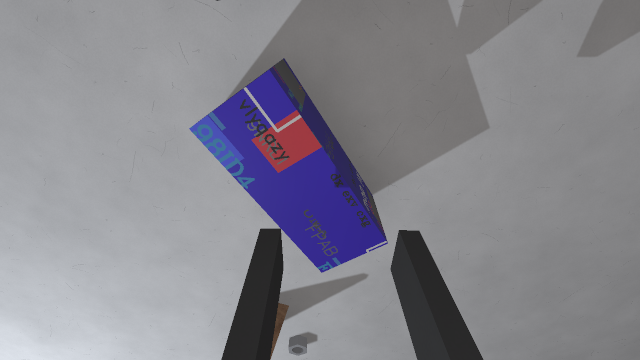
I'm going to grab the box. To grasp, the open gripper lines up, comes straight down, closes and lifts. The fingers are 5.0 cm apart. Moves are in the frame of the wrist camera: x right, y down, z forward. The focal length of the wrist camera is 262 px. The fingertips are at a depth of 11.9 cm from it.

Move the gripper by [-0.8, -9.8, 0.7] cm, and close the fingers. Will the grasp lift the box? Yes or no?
No
